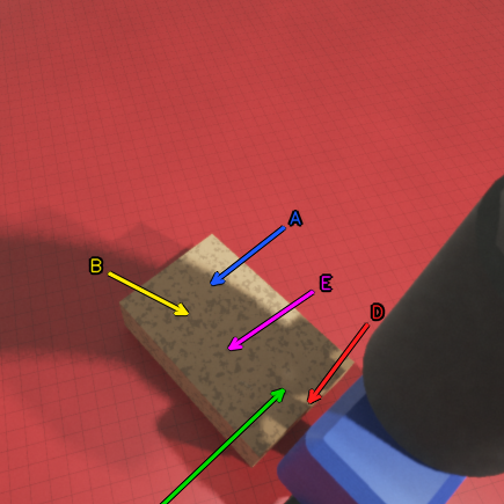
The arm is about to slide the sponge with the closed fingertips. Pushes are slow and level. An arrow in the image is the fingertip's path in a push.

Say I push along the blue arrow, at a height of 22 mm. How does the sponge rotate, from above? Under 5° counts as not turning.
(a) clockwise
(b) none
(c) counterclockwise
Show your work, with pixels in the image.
The push goes from (283, 228) to (212, 283).
In the image, it goes mostly left.
The center of mass is at (230, 342). Projected to the push's height, it's at (231, 335).
The push's line passes above the center of mass.
Pushing left, above the center of mass, turns it counterclockwise.
Answer: c
